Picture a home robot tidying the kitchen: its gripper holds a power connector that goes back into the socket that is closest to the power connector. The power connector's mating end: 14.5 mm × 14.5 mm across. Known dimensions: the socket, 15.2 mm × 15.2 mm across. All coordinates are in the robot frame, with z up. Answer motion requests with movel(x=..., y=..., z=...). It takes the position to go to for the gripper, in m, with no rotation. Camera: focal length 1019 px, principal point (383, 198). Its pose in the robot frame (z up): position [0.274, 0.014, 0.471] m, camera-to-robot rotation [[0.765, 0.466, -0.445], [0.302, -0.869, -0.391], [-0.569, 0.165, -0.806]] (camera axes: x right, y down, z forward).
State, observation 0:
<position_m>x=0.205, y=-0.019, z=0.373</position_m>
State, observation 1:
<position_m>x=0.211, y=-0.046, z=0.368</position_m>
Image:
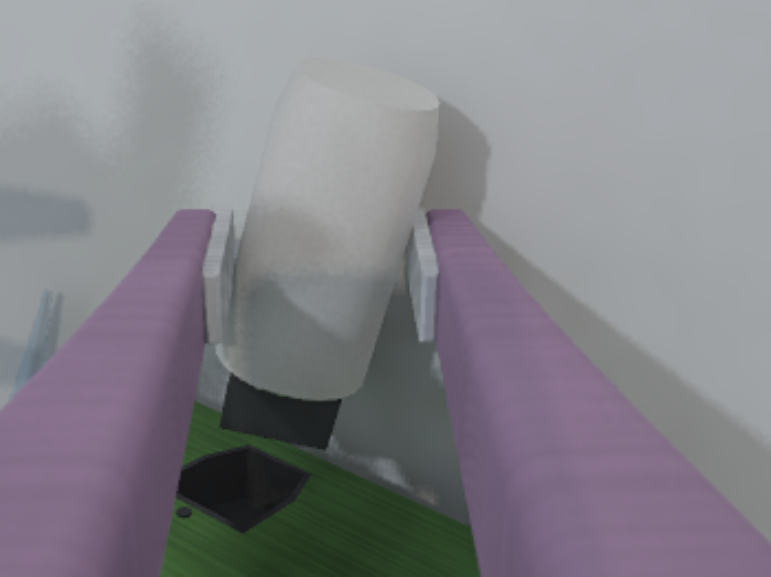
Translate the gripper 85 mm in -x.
movel(x=0.126, y=-0.046, z=0.368)
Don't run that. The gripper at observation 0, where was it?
x=0.205, y=-0.019, z=0.373
